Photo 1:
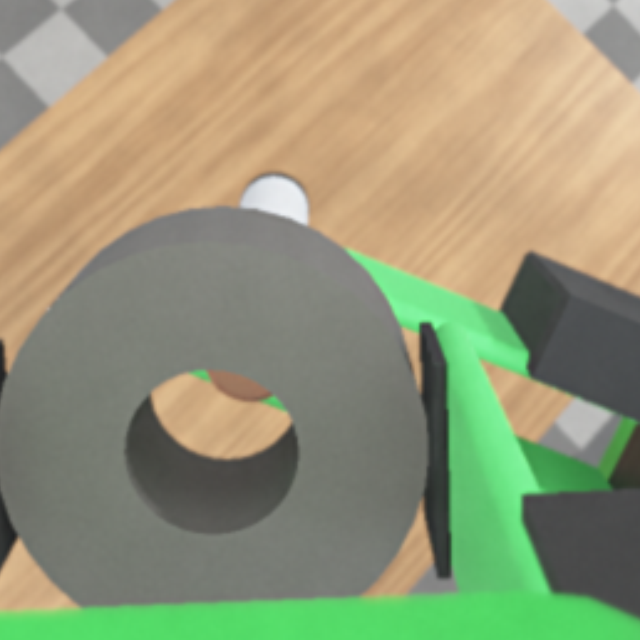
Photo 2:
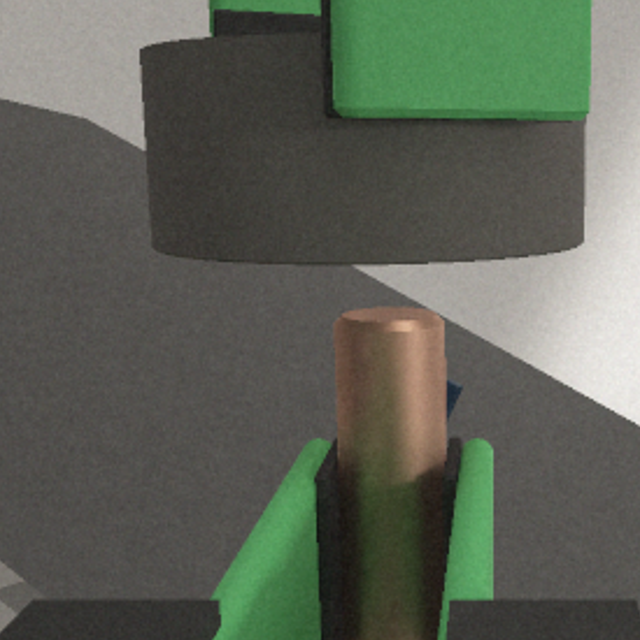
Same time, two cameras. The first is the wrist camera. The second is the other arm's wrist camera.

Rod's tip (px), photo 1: [249, 360]
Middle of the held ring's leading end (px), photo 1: [225, 388]
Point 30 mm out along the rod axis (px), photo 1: [233, 455]
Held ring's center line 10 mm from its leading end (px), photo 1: [219, 418]
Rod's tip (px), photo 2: [389, 314]
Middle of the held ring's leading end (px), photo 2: [373, 242]
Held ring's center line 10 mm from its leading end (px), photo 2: [371, 150]
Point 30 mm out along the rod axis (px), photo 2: [383, 30]
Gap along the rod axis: 7.7 mm
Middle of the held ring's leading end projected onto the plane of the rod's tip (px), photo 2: [374, 311]
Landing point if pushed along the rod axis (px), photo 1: [230, 367]
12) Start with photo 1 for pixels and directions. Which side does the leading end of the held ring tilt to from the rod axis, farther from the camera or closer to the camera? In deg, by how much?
0°
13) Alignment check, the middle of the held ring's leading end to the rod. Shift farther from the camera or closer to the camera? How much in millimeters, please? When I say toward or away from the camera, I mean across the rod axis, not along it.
1.3 mm closer
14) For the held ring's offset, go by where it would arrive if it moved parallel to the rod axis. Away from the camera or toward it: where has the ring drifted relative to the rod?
Away from it
